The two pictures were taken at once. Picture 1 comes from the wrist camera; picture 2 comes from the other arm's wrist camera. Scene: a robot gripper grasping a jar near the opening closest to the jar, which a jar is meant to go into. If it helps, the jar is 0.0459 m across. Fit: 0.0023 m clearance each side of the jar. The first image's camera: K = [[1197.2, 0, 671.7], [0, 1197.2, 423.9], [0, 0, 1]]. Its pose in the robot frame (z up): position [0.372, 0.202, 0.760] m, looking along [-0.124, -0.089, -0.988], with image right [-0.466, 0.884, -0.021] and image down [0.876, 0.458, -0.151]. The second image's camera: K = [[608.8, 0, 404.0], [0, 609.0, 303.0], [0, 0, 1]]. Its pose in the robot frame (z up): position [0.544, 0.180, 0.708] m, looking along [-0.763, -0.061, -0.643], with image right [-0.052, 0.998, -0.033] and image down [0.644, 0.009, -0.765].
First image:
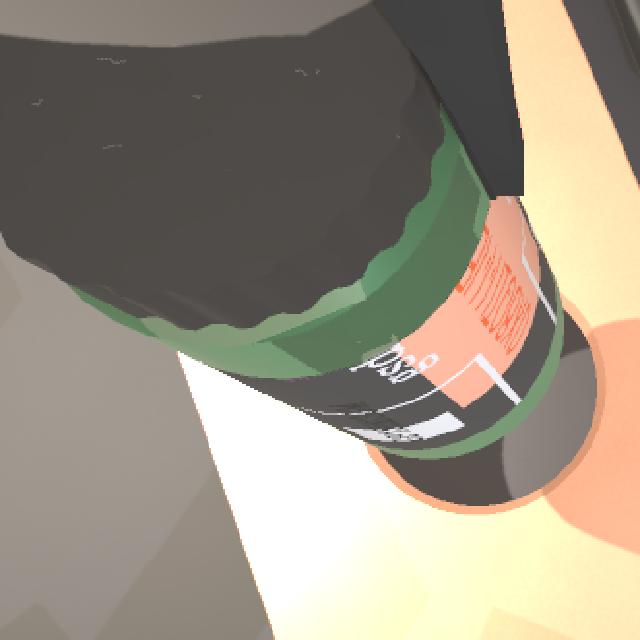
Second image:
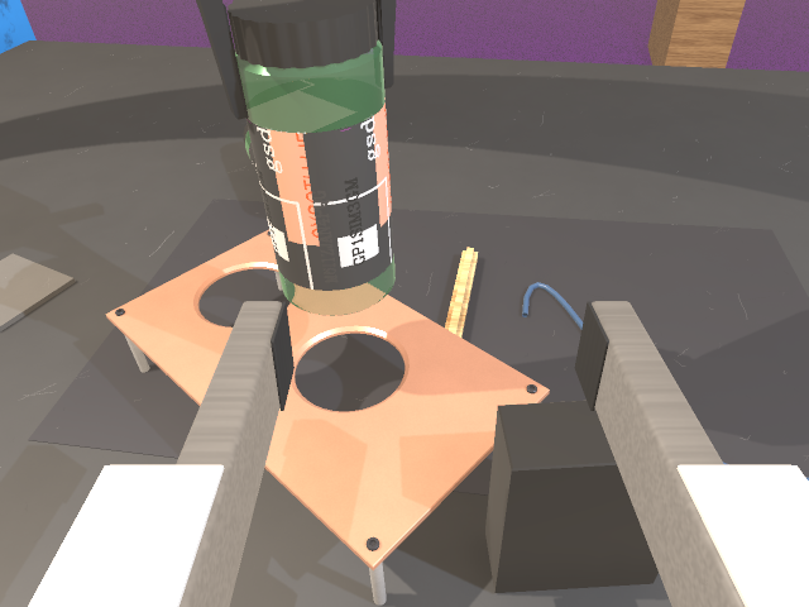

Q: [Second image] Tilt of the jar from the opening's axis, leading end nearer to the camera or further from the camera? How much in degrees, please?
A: 0°
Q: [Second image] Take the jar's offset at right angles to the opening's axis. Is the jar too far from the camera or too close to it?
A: Too far from the camera, by 2 mm.
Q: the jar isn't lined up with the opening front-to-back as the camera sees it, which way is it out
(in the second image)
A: back, away from the camera
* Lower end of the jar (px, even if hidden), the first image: [435, 330]
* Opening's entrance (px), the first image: [479, 388]
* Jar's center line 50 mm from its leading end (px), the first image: [353, 246]
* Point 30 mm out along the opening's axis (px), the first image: [450, 359]
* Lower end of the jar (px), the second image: [339, 281]
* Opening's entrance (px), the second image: [349, 366]
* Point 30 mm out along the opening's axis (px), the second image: [343, 316]
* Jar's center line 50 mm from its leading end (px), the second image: [324, 171]
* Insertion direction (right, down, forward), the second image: [0.03, 0.77, 0.64]
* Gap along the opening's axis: 47 mm
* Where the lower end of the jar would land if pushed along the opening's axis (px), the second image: [349, 363]
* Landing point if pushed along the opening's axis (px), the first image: [483, 380]
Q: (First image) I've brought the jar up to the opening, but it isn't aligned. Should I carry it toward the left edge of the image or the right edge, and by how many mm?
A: The left edge, 1 mm
